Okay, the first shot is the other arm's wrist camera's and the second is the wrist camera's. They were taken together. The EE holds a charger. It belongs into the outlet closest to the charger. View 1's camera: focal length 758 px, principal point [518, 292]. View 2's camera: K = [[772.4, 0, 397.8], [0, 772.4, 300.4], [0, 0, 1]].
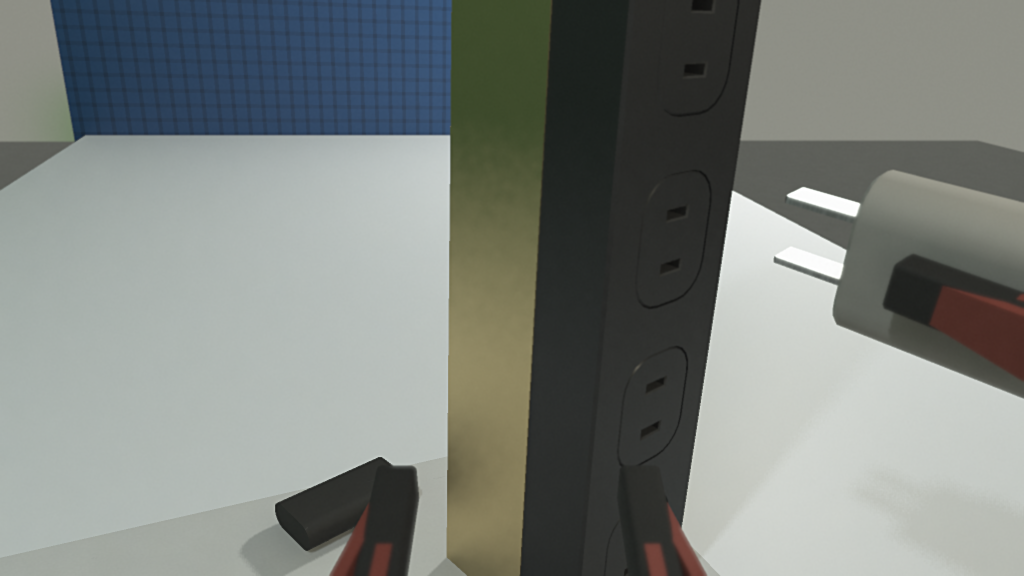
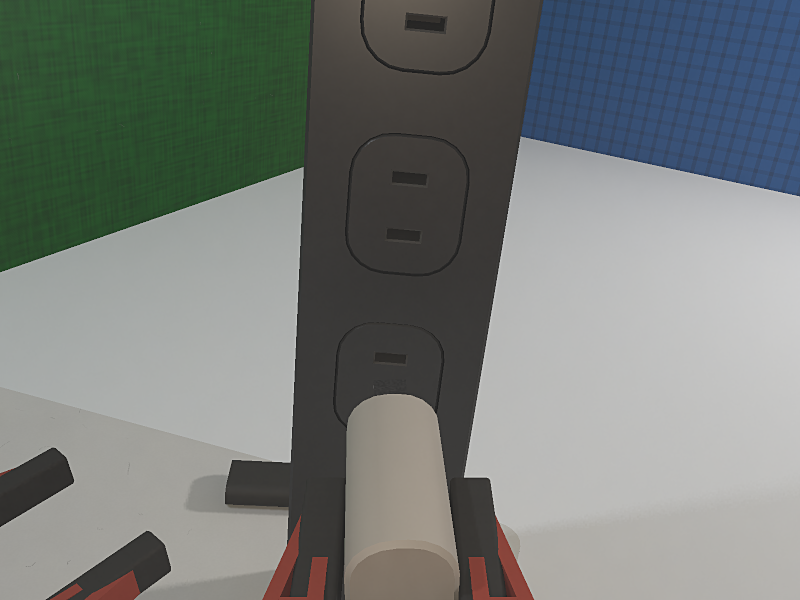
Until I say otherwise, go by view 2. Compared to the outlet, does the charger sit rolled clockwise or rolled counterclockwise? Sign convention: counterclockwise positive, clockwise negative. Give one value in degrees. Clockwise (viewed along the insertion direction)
6
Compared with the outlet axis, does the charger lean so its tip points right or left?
left
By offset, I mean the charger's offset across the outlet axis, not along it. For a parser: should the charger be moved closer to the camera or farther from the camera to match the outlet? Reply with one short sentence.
It should be moved farther from the camera.
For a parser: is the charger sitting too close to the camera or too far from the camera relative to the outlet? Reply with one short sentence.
It is too close to the camera.
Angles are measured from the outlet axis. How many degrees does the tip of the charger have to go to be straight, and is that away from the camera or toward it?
4°, away from the camera
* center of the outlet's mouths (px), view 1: [674, 240]
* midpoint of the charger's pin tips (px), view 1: [786, 225]
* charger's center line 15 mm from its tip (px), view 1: [861, 249]
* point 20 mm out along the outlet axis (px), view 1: [751, 265]
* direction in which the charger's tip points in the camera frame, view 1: [-0.70, -0.35, 0.62]
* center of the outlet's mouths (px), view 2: [387, 382]
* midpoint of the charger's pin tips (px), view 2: [389, 407]
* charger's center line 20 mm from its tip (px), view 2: [393, 476]
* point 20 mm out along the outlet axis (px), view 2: [386, 431]
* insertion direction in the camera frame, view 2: [0.00, -0.44, 0.90]
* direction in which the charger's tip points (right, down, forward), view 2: [-0.05, -0.50, 0.87]
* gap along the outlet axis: 26 mm
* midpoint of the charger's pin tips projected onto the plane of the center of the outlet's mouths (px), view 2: [390, 344]
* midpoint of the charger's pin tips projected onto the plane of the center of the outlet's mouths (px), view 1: [679, 196]
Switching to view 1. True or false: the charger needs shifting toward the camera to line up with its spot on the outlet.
False
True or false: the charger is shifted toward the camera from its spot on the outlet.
True
